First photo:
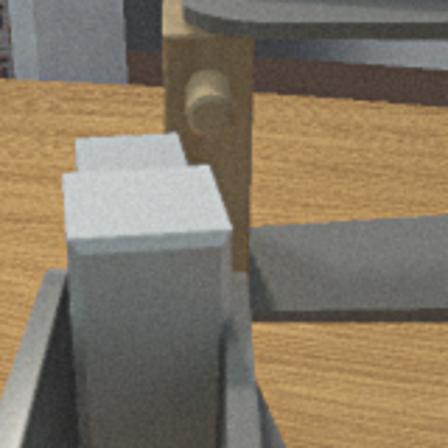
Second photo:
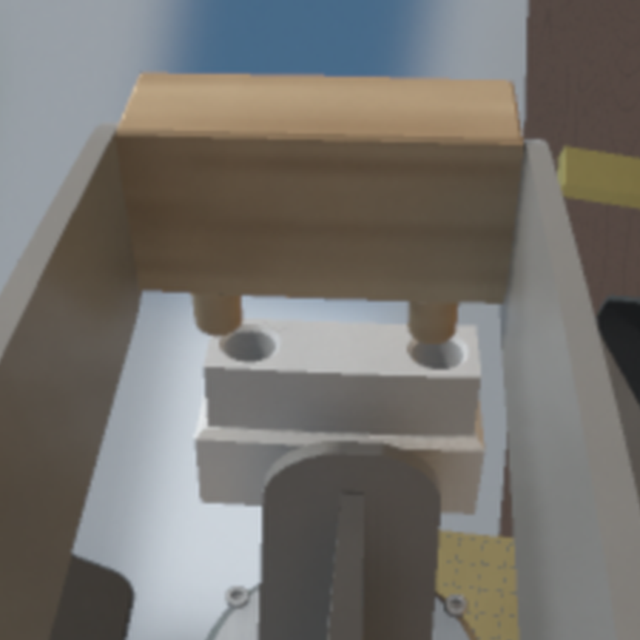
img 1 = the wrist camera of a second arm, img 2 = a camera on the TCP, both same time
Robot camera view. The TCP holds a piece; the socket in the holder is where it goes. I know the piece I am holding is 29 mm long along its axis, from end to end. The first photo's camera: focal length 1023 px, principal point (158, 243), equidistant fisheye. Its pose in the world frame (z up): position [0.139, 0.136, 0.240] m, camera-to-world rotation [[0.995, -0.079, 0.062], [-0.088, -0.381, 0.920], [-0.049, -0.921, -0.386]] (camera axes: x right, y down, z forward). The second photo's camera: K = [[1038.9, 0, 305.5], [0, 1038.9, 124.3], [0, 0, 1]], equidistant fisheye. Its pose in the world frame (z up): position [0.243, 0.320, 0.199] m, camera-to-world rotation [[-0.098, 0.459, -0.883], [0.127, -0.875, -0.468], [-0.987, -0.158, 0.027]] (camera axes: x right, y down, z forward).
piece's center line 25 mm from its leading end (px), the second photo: (321, 140)
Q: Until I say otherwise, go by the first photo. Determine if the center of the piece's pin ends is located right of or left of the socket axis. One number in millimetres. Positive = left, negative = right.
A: -10.8
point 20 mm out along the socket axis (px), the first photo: (115, 195)
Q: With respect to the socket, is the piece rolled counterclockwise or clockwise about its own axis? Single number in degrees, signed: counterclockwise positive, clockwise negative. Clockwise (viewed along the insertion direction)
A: -1
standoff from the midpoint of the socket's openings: 11.1 mm
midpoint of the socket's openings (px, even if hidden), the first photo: (129, 279)
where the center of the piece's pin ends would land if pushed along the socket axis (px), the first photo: (227, 257)
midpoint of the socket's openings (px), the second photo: (343, 347)
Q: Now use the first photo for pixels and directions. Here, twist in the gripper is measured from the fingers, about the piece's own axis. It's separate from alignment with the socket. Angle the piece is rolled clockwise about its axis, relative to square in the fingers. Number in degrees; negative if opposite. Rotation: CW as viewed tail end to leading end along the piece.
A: 0
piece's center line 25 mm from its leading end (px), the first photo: (204, 123)
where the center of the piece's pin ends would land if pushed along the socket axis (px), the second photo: (323, 402)
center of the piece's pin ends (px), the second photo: (324, 327)
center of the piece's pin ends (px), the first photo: (210, 210)
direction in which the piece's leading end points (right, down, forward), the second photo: [0.02, 0.83, 0.55]
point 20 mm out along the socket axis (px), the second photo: (347, 210)
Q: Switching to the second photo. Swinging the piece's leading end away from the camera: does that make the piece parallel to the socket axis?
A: no
